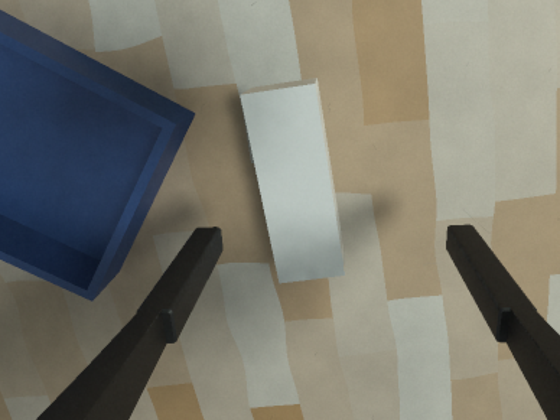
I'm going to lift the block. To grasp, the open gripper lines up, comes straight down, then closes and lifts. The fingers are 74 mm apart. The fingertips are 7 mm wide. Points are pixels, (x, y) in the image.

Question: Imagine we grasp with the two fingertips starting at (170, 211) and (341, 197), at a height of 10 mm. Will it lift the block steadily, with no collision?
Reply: Yes
